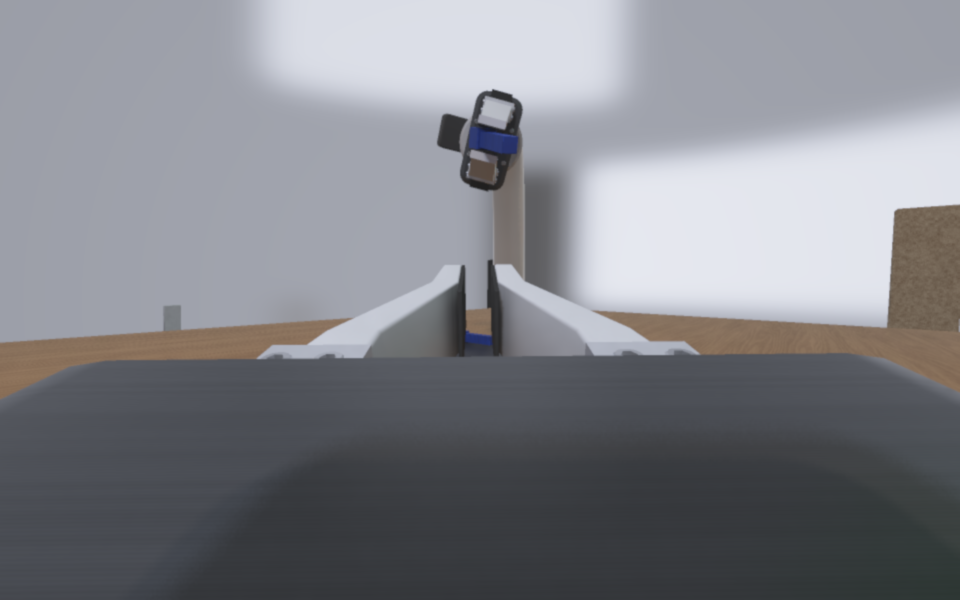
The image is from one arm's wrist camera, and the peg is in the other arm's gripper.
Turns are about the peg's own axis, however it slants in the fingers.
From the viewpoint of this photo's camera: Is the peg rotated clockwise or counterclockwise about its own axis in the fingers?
counterclockwise
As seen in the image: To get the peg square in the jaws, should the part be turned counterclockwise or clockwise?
clockwise
